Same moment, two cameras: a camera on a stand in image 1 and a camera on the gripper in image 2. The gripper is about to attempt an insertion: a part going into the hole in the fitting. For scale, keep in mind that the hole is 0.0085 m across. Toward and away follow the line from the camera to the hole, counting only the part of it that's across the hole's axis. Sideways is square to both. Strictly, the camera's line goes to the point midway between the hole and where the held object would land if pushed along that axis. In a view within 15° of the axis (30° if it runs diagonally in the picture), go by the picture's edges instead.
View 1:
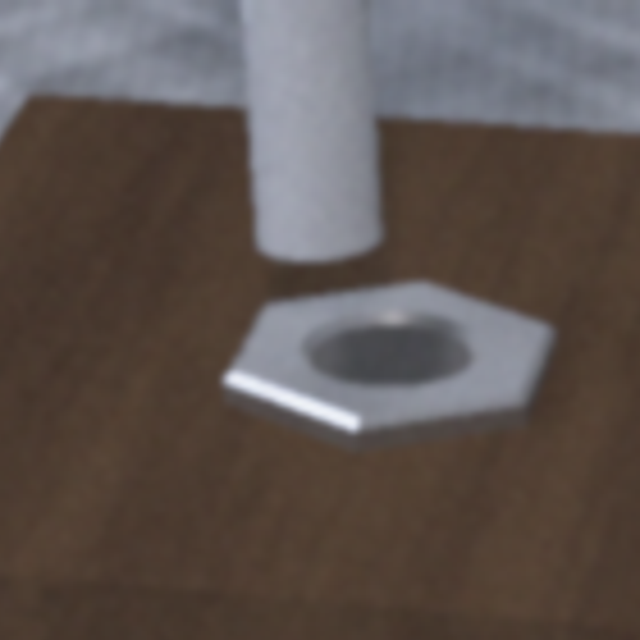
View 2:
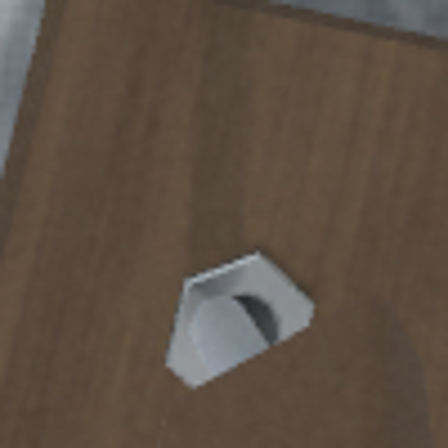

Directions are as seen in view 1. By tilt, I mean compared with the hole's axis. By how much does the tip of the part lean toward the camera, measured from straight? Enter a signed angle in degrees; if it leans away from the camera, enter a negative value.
4°

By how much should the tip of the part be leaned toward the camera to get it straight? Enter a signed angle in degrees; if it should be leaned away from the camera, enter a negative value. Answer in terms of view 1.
-4°

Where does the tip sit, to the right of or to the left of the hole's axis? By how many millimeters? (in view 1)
3.7 mm left

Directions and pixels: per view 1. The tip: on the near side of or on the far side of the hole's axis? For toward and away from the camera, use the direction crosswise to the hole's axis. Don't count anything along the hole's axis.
far side

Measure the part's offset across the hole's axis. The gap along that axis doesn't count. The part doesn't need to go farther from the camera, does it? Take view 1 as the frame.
No, it doesn't.
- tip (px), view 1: [319, 239]
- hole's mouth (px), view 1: [391, 348]
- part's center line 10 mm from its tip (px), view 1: [308, 52]
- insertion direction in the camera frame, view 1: [0.03, 0.84, 0.54]
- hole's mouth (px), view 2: [242, 335]
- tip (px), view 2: [219, 326]
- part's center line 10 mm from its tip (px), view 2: [232, 349]
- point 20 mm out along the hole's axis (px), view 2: [281, 399]
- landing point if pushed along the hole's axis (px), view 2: [211, 312]
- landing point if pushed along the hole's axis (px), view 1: [319, 328]
